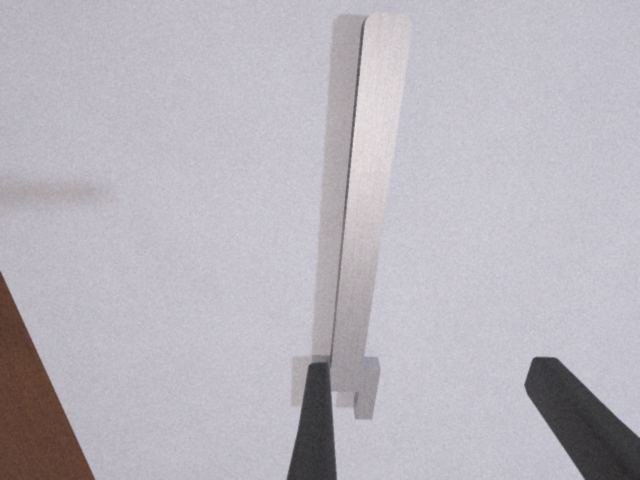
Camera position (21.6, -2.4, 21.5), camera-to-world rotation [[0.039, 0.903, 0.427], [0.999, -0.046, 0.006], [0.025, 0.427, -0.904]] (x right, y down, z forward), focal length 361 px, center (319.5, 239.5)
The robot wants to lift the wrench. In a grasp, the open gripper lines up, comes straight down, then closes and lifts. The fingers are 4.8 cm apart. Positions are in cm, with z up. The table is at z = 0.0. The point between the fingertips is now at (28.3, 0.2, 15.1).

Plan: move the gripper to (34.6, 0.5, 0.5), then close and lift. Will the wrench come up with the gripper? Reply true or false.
true

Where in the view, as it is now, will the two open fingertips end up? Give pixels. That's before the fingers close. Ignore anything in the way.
(327, 280) and (397, 279)

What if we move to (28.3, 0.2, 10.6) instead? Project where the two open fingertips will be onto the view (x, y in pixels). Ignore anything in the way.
(323, 278) and (458, 275)

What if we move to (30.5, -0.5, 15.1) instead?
(304, 439) and (484, 434)
